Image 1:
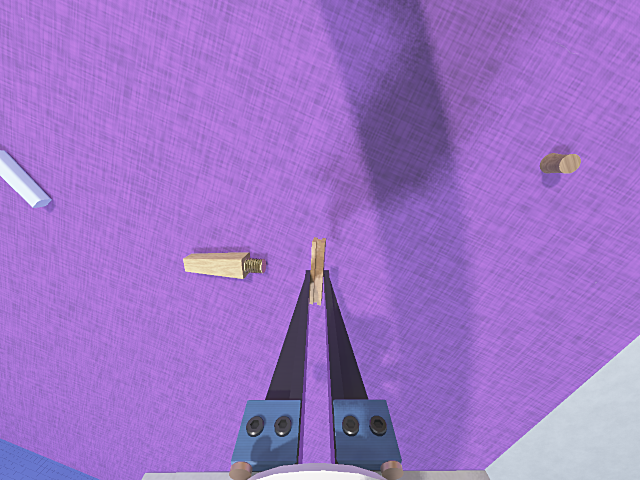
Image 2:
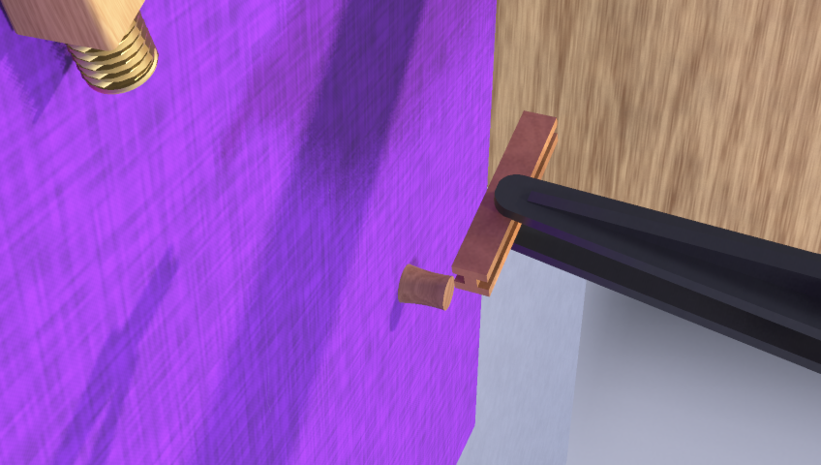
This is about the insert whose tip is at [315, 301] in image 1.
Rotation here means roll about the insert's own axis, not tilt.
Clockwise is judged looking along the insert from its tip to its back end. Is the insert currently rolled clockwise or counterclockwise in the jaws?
counterclockwise
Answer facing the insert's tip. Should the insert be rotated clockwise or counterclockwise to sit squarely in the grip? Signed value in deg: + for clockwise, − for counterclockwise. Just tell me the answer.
8
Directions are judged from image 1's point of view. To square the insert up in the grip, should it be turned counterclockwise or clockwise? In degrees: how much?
8° counterclockwise
